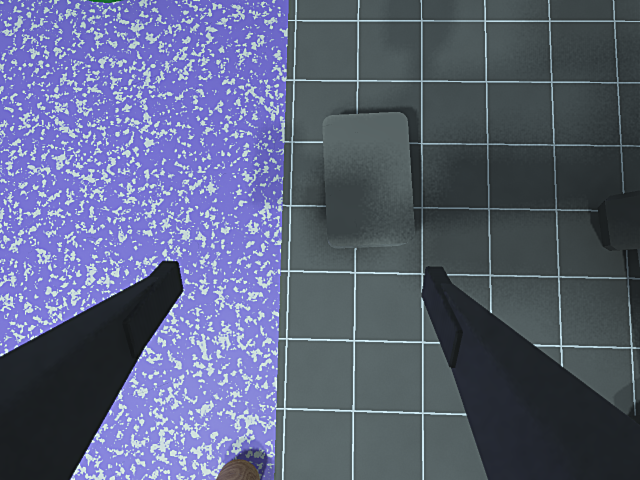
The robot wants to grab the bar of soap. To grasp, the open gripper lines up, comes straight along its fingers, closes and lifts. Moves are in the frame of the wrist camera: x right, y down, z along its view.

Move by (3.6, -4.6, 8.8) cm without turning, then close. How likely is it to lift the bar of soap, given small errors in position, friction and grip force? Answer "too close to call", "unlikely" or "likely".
likely
